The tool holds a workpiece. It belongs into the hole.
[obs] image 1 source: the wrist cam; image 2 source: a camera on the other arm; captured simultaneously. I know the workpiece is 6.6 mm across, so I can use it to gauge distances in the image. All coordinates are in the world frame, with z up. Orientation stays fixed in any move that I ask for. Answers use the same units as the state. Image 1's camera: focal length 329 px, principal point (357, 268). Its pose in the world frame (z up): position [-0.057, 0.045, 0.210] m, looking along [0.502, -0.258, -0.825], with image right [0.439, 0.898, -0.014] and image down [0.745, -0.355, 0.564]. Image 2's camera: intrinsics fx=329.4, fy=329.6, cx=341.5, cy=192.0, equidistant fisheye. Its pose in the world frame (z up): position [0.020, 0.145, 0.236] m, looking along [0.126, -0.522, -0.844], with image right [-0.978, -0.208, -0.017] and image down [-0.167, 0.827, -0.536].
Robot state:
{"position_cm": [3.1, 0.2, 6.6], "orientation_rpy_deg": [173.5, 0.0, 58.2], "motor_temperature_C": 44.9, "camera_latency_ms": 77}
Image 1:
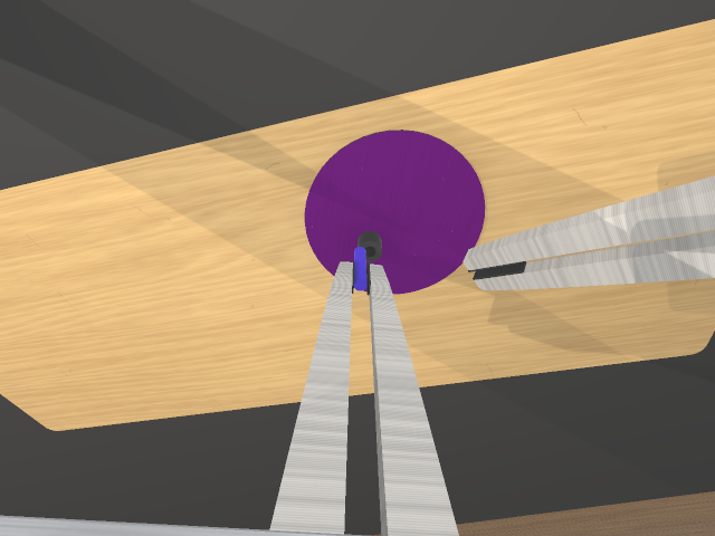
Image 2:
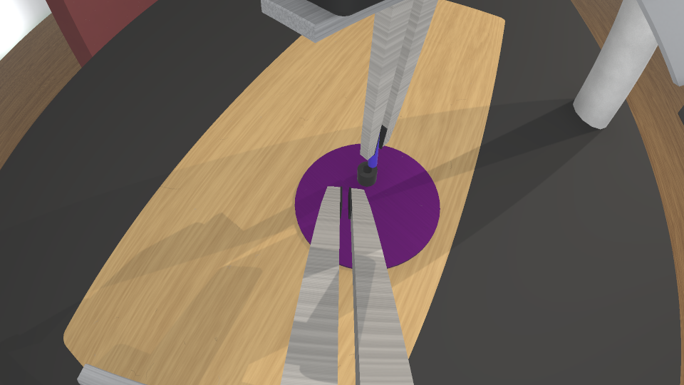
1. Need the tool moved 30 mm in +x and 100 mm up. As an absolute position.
[6.1, 0.2, 16.6]
